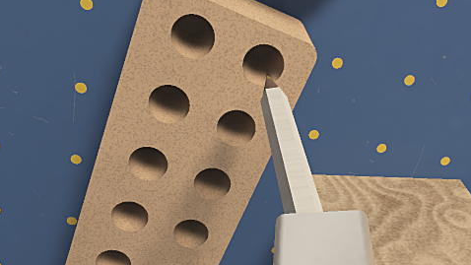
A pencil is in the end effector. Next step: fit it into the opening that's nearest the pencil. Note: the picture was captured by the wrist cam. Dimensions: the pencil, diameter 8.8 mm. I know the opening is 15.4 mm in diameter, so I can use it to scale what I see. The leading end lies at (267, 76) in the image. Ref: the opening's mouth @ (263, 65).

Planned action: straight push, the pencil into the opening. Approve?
Yes. It's lined up and straight, so guide it straight in.
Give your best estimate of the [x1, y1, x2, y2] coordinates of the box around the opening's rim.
[242, 44, 284, 85]
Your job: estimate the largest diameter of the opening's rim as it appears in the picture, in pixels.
42
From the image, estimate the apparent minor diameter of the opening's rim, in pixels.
41
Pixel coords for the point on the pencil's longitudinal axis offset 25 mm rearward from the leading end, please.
(275, 105)
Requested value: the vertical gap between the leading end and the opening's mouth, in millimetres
11.7
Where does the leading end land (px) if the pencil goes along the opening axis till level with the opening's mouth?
(264, 65)
